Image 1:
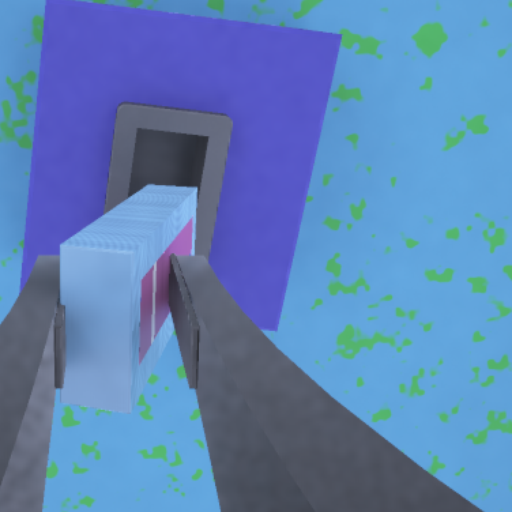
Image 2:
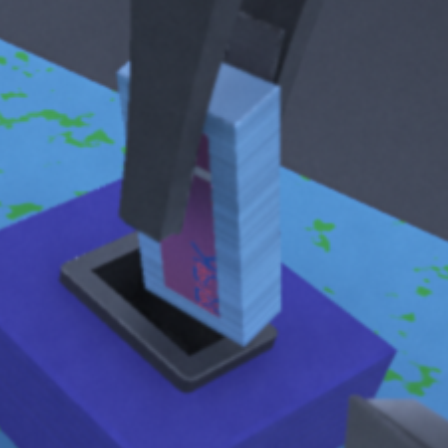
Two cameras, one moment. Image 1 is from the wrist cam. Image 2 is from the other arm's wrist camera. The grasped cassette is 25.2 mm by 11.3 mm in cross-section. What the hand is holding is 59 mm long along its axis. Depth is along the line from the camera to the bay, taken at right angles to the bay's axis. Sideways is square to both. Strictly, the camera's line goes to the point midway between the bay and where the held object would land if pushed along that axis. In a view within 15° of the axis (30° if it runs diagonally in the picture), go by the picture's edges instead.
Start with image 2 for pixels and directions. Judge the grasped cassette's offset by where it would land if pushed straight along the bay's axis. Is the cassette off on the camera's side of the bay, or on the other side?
the camera's side
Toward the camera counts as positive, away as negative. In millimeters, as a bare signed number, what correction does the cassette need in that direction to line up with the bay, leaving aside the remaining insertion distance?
-2.9
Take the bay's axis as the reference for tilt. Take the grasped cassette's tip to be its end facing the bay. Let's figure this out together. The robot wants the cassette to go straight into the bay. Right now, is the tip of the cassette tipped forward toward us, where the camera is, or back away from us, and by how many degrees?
Back away from us, 12 degrees.
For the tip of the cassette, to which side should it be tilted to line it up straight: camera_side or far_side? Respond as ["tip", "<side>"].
["tip", "camera_side"]
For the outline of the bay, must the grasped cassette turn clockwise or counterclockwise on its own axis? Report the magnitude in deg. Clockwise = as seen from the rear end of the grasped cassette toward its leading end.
clockwise, 7 degrees
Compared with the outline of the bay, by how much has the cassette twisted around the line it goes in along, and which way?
Anticlockwise, 7°.
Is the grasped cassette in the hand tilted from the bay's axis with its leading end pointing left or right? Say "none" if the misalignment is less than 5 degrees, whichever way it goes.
right
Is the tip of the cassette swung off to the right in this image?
Yes.
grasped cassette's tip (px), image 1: [171, 239]
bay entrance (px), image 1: [163, 195]
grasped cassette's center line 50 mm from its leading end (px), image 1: [111, 311]
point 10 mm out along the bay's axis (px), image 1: [166, 208]
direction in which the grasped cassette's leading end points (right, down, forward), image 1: [0.29, -0.18, 0.94]
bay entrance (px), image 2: [167, 297]
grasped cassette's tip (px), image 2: [211, 300]
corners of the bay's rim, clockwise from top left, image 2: [90, 270], [147, 244], [247, 326], [189, 356]
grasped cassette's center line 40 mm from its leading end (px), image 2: [201, 159]
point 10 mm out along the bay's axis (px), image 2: [176, 262]
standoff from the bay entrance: 5.0 mm
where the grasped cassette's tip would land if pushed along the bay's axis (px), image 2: [205, 317]
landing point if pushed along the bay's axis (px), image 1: [169, 232]
